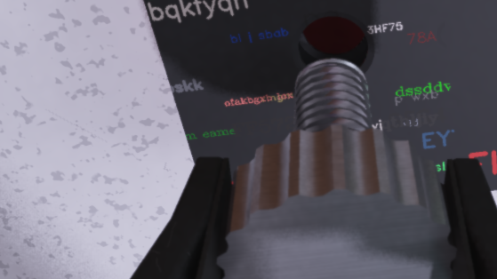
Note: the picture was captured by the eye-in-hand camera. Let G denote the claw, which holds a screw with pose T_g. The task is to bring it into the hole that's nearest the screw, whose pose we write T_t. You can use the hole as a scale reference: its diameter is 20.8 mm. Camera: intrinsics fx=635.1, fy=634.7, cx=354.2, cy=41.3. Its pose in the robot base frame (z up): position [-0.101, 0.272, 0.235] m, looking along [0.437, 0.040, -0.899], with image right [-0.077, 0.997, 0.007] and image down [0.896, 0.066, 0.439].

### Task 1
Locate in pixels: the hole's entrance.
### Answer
(333, 49)

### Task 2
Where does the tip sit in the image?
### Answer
(331, 84)

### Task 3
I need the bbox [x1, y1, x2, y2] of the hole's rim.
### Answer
[298, 17, 368, 80]

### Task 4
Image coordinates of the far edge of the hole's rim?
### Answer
(331, 80)

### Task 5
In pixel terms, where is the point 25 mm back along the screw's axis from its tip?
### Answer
(333, 152)

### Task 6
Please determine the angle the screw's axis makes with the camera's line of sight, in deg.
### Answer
41

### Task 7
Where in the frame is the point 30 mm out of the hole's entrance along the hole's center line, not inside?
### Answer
(330, 103)

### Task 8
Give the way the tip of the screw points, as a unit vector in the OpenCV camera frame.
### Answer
[-0.06, -0.60, 0.80]

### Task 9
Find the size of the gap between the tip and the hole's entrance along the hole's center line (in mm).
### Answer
18.4

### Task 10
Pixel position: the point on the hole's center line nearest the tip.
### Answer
(331, 80)

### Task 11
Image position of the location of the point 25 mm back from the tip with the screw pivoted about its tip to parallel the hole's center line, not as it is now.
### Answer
(328, 137)

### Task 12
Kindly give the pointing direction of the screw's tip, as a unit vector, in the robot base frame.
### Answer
[-0.18, -0.06, -0.98]

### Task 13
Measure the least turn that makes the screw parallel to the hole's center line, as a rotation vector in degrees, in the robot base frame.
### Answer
[4, -11, 0]

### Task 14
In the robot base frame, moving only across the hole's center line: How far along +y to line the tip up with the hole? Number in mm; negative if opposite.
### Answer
0.0

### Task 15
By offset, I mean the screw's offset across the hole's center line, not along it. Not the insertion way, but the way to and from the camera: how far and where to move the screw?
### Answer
1.2 mm closer to the camera

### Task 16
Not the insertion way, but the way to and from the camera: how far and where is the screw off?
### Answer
1.2 mm too far from the camera

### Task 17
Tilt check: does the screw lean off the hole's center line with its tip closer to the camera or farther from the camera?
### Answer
closer

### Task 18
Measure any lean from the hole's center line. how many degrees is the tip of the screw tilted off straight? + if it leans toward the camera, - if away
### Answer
+11°

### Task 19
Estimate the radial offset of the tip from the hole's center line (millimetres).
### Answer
1.2
